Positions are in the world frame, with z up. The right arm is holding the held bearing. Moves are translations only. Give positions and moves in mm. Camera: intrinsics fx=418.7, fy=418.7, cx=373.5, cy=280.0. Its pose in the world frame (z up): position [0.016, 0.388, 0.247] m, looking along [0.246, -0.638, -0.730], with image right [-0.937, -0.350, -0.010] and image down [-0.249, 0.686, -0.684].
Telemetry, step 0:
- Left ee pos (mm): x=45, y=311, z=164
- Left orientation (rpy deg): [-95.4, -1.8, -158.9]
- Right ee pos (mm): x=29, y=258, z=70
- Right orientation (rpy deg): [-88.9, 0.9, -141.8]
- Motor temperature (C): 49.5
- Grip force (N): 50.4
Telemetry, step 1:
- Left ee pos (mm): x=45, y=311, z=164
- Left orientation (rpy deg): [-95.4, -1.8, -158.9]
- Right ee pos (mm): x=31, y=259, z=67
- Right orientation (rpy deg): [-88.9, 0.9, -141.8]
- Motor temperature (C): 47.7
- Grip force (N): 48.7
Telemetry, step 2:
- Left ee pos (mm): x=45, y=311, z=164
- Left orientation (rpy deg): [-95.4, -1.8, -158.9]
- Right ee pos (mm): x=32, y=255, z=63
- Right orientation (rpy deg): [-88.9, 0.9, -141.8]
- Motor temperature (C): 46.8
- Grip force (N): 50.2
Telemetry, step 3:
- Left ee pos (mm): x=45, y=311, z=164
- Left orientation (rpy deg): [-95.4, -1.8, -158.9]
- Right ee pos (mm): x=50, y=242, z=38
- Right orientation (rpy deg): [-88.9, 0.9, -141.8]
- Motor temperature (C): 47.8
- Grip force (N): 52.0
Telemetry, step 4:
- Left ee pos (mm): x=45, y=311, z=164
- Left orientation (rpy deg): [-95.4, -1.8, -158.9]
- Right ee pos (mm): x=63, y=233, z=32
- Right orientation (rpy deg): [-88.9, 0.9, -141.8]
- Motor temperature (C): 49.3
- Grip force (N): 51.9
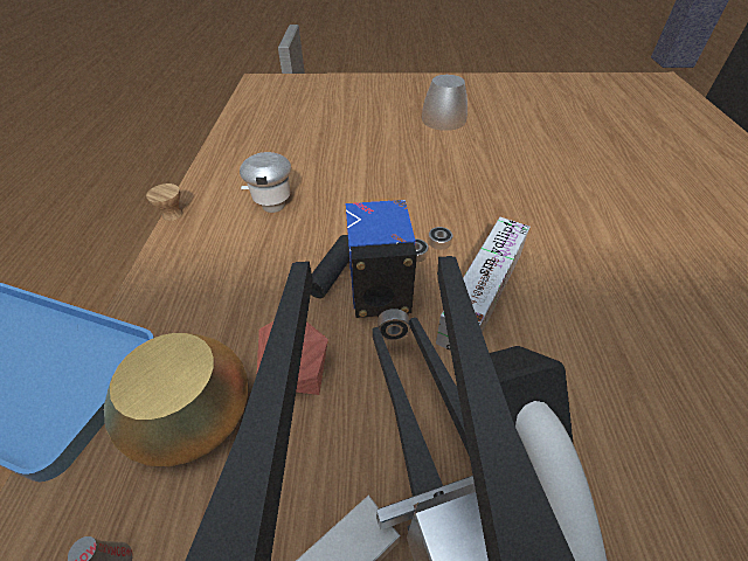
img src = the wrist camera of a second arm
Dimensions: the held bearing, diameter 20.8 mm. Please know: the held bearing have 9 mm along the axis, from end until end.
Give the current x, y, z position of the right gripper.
x=63, y=233, z=32
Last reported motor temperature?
49.3 C
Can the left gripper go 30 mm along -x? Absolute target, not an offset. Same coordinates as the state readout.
x=15, y=311, z=164
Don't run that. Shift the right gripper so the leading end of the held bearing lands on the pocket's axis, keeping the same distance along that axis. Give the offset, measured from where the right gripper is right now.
x=6, y=3, z=-4
